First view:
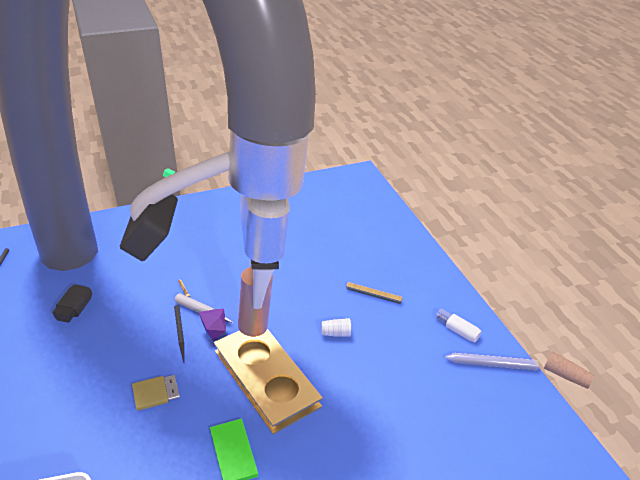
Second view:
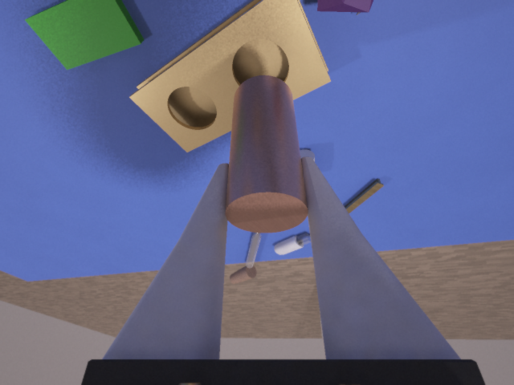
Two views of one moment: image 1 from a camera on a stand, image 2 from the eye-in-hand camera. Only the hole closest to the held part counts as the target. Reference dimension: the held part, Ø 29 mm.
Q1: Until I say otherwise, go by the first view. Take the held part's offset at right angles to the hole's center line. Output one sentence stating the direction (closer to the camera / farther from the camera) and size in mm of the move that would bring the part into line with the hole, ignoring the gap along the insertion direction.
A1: Move it 3.2 mm closer to the camera.

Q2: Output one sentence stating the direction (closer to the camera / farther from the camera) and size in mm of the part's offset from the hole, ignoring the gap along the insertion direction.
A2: The part is 3.2 mm farther from the camera.

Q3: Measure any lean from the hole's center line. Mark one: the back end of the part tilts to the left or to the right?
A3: right

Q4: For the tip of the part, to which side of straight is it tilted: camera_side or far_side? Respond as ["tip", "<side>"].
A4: ["tip", "camera_side"]

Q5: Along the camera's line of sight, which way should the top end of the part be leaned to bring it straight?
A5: Toward the camera
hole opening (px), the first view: [253, 351]
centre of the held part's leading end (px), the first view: [252, 326]
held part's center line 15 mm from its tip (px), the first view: [253, 314]
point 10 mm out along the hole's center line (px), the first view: [253, 345]
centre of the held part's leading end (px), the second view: [263, 102]
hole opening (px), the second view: [260, 69]
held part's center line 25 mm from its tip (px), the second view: [264, 138]
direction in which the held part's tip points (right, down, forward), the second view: [0.00, -0.82, 0.57]
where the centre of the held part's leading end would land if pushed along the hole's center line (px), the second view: [265, 69]
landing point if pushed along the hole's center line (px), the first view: [253, 349]

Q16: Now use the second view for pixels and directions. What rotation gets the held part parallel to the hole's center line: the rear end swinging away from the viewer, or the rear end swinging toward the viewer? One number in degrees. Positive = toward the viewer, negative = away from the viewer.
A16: 4.9
